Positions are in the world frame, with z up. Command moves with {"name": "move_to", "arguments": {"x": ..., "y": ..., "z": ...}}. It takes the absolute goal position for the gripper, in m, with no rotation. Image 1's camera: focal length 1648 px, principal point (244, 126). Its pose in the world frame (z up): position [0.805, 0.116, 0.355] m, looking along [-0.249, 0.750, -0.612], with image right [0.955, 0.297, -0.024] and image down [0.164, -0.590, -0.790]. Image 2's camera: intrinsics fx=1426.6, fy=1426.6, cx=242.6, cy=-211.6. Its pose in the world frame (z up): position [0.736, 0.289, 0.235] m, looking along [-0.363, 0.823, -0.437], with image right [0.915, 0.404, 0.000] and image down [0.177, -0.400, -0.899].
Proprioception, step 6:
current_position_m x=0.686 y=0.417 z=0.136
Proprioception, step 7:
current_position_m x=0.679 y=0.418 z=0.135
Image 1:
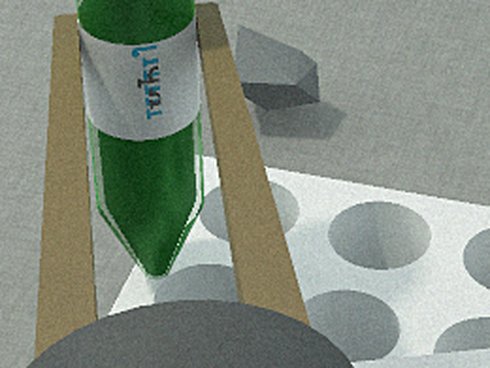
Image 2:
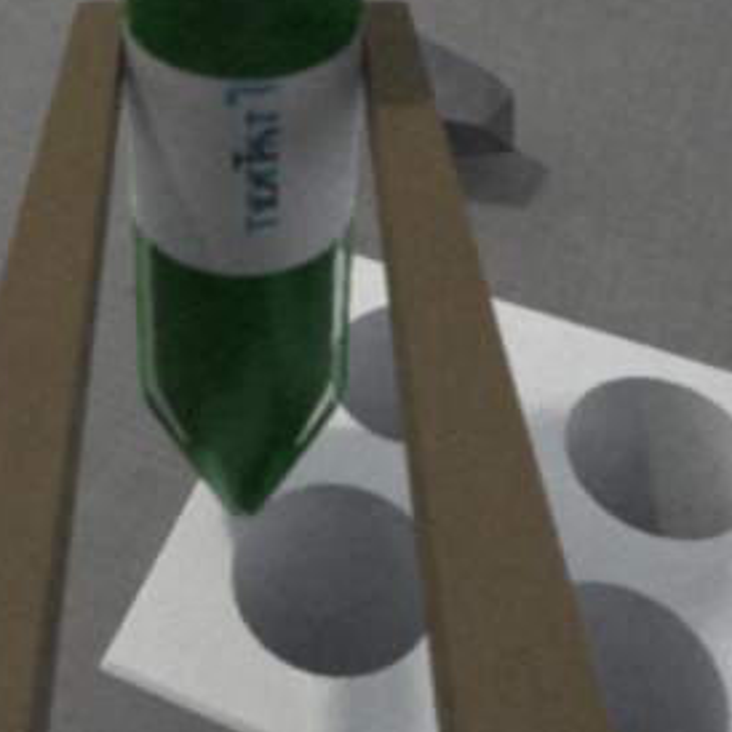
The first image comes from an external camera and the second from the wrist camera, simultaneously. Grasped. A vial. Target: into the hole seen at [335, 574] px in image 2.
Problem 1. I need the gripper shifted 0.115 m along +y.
{"name": "move_to", "arguments": {"x": 0.679, "y": 0.533, "z": 0.135}}

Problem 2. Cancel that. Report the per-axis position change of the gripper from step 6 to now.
x=-0.007 y=0.001 z=-0.001

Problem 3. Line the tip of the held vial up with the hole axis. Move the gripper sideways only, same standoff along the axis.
{"name": "move_to", "arguments": {"x": 0.694, "y": 0.414, "z": 0.135}}
